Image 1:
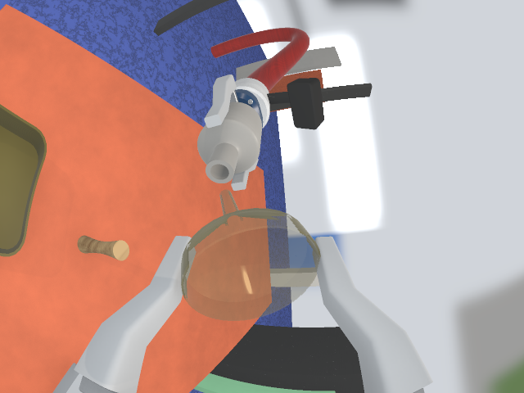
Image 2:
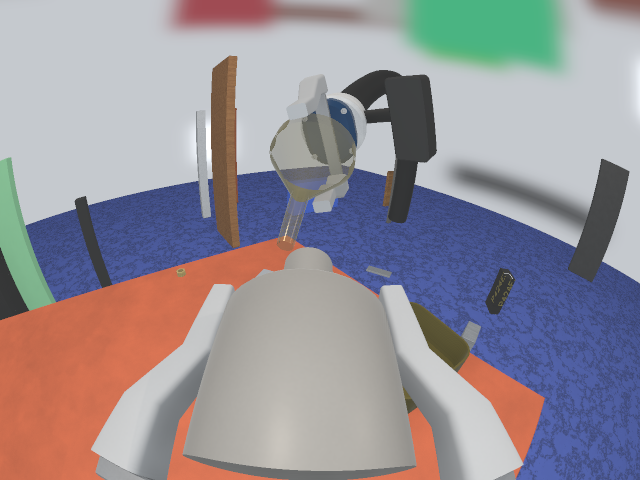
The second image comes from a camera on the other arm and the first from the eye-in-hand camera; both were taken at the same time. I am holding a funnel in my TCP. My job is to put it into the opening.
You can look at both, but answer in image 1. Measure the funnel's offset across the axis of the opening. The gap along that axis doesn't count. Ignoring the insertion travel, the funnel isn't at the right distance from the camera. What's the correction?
Bring it closer to the camera.

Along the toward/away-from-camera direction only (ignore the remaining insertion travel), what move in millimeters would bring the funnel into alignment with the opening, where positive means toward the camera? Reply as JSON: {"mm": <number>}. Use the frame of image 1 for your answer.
{"mm": 7}

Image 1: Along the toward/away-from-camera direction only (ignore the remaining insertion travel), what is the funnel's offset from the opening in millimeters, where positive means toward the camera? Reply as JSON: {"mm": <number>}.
{"mm": -7}

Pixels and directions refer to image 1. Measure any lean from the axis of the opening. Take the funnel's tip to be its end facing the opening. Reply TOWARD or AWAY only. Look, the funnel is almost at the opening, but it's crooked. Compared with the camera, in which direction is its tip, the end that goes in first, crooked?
AWAY

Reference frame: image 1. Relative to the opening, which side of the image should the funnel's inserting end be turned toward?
Right

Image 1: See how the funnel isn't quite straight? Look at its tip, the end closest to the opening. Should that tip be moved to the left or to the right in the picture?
Right

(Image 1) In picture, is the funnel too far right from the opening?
Yes

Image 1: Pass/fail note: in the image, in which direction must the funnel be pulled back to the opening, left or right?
Left
